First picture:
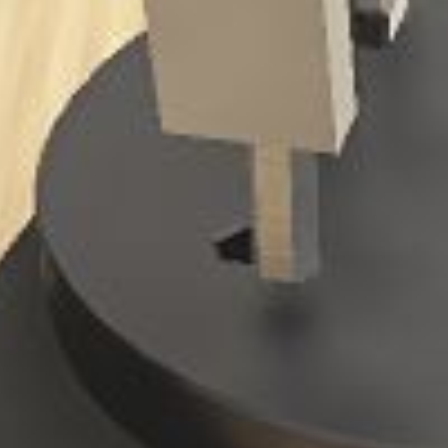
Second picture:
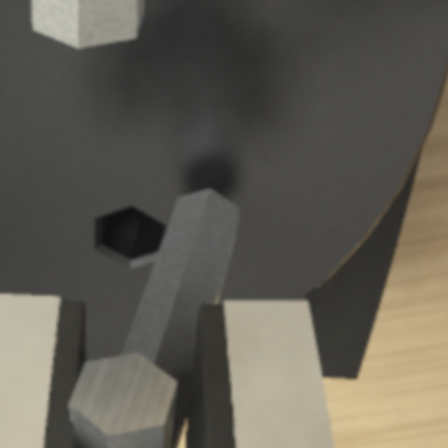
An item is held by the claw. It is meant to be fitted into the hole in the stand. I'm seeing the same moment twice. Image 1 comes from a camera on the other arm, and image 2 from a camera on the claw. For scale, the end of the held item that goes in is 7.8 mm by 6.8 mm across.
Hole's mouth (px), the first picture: (251, 242)
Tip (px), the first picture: (286, 270)
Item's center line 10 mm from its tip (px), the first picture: (283, 189)
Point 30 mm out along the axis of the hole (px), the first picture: (232, 14)
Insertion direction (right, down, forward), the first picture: [0.02, 0.82, 0.57]
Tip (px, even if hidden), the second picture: (208, 213)
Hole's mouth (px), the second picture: (131, 238)
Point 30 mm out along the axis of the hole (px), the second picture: (87, 445)
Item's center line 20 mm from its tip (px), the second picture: (166, 347)
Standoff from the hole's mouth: 3.1 mm
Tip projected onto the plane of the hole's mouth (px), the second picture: (210, 196)
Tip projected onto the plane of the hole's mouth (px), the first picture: (288, 292)
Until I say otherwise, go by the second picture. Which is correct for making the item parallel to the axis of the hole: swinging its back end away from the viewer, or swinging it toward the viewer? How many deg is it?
1° toward
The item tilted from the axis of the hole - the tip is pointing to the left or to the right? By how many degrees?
7° right
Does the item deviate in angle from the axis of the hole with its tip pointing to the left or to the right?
Right
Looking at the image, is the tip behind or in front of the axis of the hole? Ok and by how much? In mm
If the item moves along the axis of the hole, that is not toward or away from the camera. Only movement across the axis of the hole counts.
8.1 mm in front
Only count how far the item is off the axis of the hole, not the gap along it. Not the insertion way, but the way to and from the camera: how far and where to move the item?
8.1 mm farther from the camera
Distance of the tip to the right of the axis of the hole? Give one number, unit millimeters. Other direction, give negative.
8.3
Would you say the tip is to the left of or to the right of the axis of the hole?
Right
